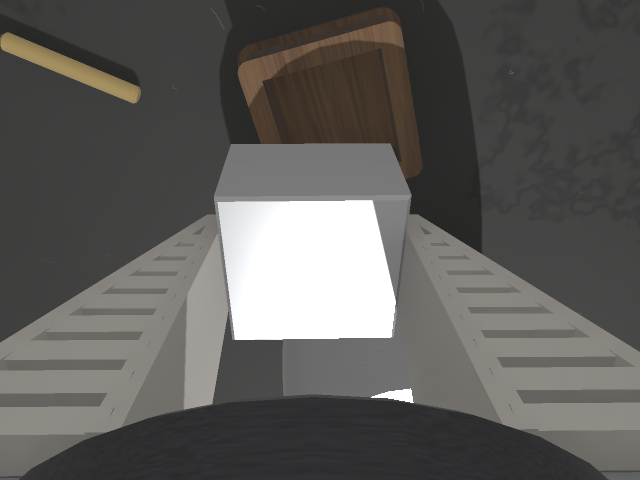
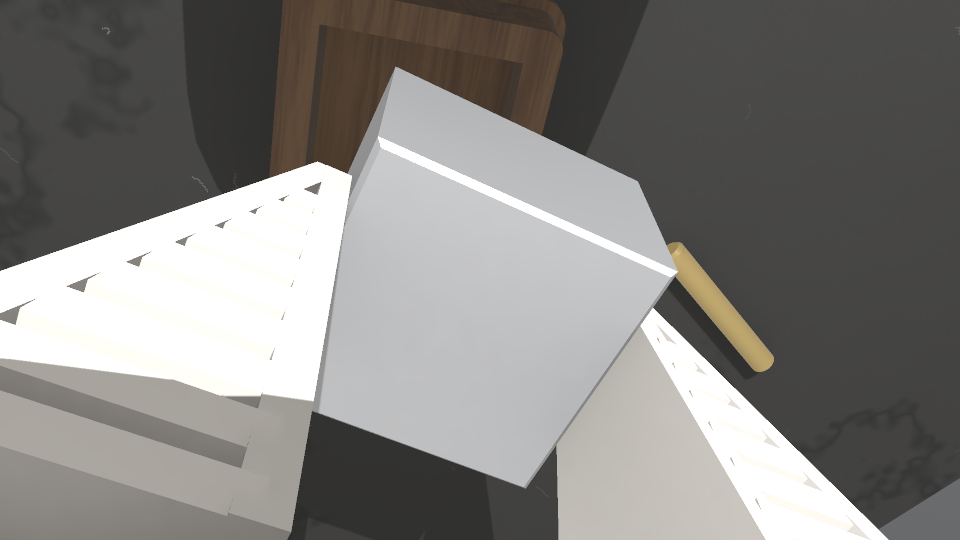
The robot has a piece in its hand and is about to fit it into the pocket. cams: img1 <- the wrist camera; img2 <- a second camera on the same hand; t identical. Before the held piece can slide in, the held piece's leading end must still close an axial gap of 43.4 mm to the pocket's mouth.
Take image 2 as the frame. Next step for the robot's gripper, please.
Roll the piece 15° counterclockwise, as seen from its rear end. Move the piece 9.8 mm left and 4.8 mm farther from the camera. Then slide it straight in.
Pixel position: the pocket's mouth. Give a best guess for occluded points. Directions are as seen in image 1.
(335, 123)
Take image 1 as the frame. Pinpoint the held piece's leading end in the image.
(311, 211)
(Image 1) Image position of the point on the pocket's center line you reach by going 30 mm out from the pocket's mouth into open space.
(340, 159)
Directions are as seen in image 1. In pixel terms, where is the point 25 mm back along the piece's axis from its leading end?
(313, 273)
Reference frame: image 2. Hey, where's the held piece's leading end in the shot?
(461, 233)
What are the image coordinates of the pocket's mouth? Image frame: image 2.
(406, 138)
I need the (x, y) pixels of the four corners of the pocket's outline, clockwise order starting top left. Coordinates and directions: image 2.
(319, 24), (523, 63), (482, 237), (300, 207)
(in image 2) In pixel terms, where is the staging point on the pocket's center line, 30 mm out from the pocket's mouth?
(396, 213)
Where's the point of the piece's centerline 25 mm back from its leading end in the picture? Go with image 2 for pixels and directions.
(461, 333)
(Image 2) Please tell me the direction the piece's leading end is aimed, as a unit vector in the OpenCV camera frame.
[-0.01, -0.50, 0.87]
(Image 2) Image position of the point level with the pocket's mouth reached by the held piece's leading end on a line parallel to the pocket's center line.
(461, 118)
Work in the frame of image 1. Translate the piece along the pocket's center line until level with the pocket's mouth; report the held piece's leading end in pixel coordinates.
(311, 147)
